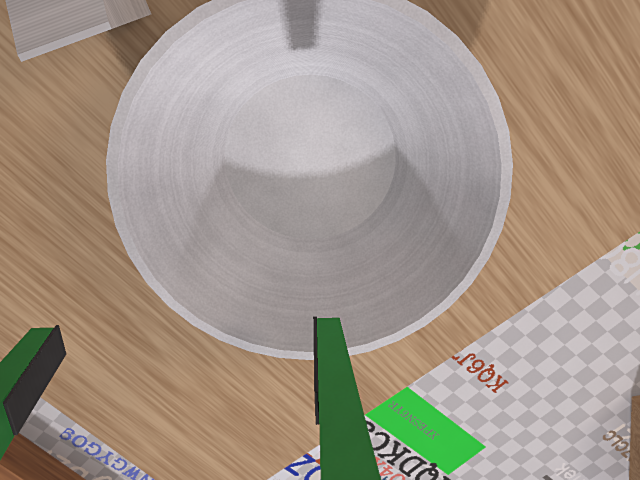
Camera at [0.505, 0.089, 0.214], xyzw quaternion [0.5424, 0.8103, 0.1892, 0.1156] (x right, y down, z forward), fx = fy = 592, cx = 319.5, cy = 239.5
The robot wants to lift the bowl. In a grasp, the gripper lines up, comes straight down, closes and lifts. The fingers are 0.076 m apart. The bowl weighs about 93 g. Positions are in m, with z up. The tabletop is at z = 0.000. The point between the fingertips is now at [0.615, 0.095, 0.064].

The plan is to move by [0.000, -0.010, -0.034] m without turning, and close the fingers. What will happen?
It swings in the fingers, since they grip too far from its center of mass.
